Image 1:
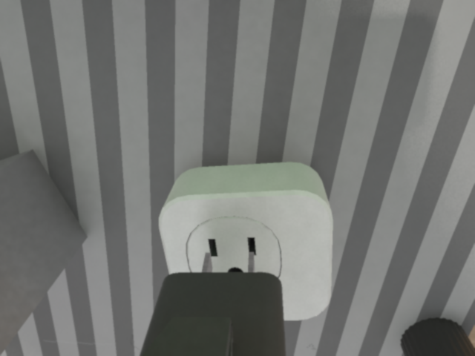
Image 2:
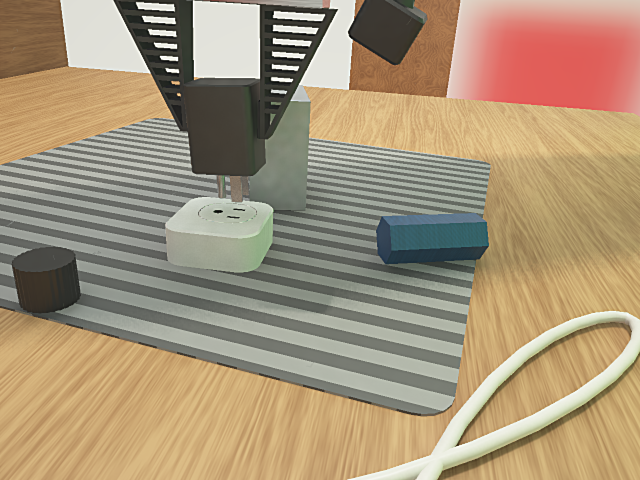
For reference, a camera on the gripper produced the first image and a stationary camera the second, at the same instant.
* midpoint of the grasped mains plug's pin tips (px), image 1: [231, 272]
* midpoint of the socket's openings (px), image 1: [233, 259]
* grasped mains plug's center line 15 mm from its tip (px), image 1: [227, 312]
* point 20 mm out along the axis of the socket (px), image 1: [228, 305]
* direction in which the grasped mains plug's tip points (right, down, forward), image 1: [0.06, -0.50, 0.86]
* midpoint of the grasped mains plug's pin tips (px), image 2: [232, 198]
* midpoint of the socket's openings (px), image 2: [227, 212]
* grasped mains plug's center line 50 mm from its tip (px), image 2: [225, 110]
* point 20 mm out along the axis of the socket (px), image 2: [227, 179]
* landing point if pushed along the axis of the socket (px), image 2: [232, 213]
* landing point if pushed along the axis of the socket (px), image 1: [234, 252]
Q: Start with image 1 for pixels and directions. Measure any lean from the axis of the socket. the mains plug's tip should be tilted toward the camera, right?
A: no
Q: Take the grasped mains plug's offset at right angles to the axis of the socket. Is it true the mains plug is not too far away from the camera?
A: Yes
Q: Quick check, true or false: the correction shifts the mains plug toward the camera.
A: False
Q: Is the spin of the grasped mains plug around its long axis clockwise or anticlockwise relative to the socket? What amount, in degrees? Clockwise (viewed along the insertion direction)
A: clockwise, 2 deg
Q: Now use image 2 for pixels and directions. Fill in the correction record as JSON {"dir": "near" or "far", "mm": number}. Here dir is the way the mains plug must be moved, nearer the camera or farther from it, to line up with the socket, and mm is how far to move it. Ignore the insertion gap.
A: {"dir": "far", "mm": 1.2}
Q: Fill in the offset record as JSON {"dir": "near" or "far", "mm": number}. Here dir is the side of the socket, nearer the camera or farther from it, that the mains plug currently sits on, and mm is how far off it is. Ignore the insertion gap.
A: {"dir": "near", "mm": 1.2}
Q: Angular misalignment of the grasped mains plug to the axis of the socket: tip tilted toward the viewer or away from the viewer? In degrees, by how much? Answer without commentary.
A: toward, 1 deg
